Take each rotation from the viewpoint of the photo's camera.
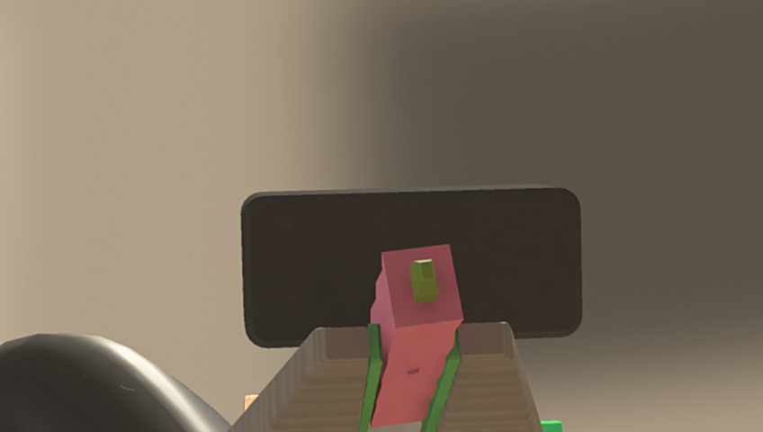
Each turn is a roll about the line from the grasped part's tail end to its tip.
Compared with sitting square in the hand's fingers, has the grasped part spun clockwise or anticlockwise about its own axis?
Anticlockwise
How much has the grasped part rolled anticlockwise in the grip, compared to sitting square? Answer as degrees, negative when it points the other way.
6
